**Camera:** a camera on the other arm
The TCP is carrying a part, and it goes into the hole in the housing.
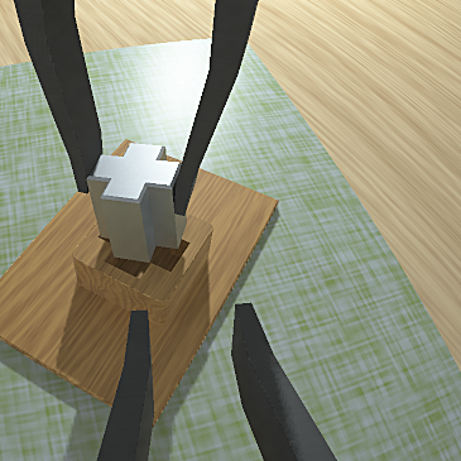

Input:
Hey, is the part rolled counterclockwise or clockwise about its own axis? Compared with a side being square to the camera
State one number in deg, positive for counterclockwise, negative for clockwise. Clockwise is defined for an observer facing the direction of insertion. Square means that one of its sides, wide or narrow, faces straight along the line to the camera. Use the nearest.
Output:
-24.1
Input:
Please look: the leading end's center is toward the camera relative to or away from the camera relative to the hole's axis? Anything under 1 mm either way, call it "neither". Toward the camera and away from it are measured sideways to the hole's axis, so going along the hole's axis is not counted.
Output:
away
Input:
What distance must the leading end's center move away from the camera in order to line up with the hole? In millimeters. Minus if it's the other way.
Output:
-2
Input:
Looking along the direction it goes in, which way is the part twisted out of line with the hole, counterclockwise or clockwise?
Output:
It's twisted 13.4° counterclockwise out of line.
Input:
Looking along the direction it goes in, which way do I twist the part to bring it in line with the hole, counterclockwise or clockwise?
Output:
Twist it 13.4° clockwise.
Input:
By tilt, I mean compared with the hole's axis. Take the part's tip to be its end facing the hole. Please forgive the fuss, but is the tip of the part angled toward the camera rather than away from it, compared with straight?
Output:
Yes
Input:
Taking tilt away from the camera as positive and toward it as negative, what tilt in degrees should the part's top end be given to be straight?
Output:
-5.7°
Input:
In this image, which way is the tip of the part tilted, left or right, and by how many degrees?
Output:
Right, 6.4 degrees
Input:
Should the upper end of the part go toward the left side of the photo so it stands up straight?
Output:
No
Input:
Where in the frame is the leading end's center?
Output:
[144, 231]
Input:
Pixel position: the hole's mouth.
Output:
[143, 240]
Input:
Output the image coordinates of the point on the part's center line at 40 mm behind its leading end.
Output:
[134, 170]
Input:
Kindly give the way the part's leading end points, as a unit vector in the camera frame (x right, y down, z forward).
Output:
[0.07, 0.71, 0.70]
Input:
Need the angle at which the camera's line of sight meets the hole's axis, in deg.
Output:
37.4 deg
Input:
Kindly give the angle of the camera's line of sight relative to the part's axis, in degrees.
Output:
44.4 deg
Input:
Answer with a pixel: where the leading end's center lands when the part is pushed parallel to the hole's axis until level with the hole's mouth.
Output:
[144, 237]
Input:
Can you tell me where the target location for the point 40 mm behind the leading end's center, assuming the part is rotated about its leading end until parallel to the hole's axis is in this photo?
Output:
[144, 176]
